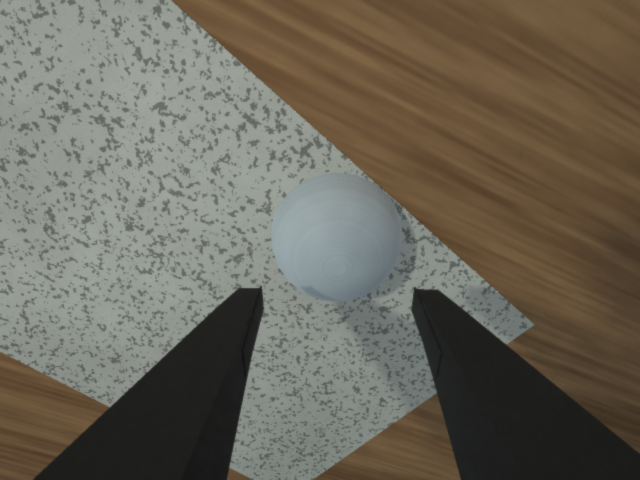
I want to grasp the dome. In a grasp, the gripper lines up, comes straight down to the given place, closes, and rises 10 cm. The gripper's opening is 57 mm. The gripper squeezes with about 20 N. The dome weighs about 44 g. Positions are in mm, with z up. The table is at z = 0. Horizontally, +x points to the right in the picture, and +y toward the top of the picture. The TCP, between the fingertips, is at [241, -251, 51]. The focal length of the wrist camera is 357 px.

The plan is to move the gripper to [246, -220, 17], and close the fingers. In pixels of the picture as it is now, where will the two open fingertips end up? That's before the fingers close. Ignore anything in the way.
[280, 191] and [414, 191]

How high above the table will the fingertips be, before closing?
17 mm

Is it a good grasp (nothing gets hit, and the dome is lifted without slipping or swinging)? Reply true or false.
false

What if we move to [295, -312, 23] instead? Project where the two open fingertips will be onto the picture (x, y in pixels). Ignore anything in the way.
[382, 363] and [491, 364]

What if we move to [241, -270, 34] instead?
[272, 310] and [399, 311]
